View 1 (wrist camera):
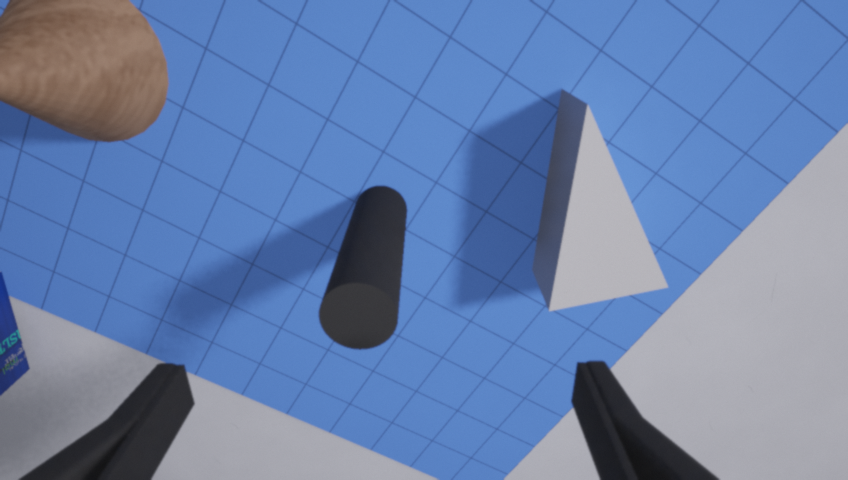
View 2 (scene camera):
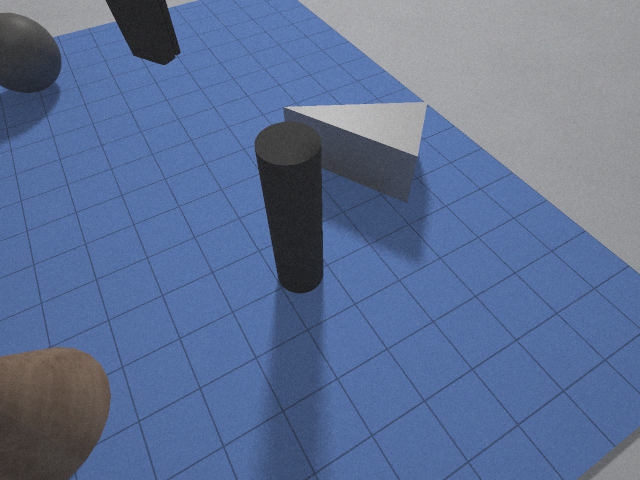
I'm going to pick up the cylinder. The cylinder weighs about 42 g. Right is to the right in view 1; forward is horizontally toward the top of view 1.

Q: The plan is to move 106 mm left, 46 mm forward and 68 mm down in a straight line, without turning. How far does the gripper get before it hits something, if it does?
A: All the way
